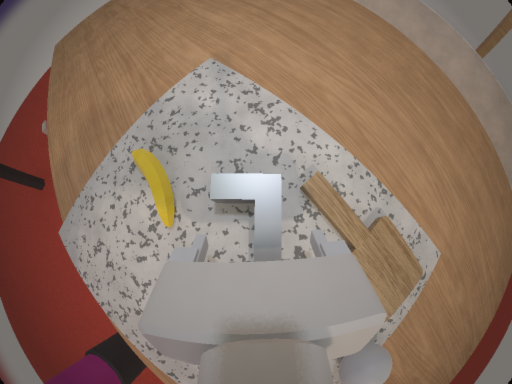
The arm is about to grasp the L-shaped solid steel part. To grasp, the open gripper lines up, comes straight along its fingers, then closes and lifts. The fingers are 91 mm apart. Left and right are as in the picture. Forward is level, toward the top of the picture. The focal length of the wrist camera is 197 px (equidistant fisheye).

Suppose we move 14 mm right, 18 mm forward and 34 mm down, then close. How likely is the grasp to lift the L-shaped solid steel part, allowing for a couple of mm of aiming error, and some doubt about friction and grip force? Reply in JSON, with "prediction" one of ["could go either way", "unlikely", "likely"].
{"prediction": "likely"}

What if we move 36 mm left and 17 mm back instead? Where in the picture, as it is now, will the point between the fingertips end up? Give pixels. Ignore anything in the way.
(218, 258)
